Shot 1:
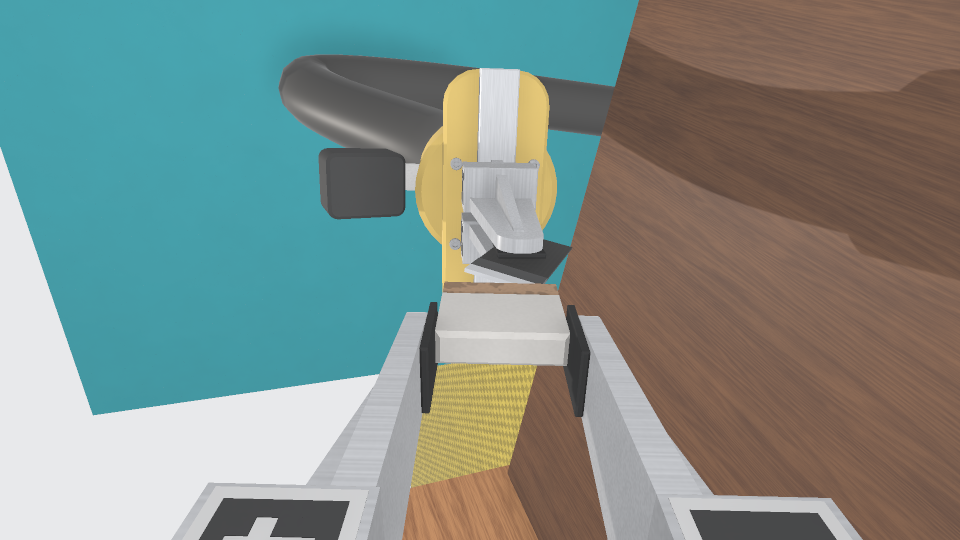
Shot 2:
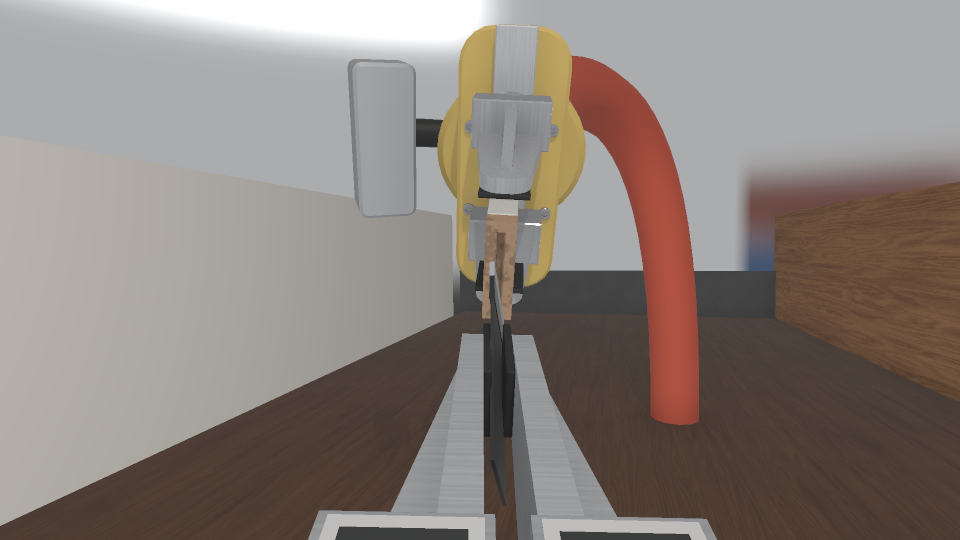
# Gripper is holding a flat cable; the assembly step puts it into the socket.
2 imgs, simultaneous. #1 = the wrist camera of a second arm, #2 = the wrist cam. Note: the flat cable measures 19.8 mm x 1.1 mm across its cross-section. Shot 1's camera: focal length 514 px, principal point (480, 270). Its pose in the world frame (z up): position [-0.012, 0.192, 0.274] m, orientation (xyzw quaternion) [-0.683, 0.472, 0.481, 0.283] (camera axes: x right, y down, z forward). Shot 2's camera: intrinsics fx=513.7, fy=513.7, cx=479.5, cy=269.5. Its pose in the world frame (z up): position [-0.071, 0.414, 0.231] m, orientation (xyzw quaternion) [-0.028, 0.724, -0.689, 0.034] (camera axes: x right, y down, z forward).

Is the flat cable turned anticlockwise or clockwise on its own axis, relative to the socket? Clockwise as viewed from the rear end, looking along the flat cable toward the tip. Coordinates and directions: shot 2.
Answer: Anticlockwise
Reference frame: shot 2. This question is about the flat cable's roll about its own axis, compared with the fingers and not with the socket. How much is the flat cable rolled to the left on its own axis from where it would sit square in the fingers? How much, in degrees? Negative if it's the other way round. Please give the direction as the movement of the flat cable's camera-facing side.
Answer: 9
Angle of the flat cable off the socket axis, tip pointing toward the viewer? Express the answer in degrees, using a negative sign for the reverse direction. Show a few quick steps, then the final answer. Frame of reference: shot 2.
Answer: Tip at (497, 292)
30 mm back along its center line: (498, 414)
If it were straight, that would be at (488, 374)
The difference has a component of 45.8 px away from the viewer
At about 4.42 px/mm, that's 45.8 / 4.42 = 10.4 mm
Its rear end leans asin(10.4 / 30) = 20° that way, so its tip points toward the viewer
So: 20
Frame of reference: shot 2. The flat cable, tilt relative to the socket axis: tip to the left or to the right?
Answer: Left
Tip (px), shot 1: (499, 280)
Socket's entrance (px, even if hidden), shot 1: (499, 297)
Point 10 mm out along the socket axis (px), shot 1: (498, 279)
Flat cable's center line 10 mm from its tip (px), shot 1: (512, 269)
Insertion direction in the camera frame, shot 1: [-0.02, 0.39, -0.92]
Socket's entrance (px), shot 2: (498, 272)
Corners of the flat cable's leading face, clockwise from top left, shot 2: (489, 261), (494, 261), (503, 319), (499, 319)
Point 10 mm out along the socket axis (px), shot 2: (496, 292)
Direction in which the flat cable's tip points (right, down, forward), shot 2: [0.02, -0.72, 0.69]
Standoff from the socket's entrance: 9.4 mm
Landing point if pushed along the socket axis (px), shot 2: (498, 273)
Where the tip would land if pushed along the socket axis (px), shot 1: (500, 297)
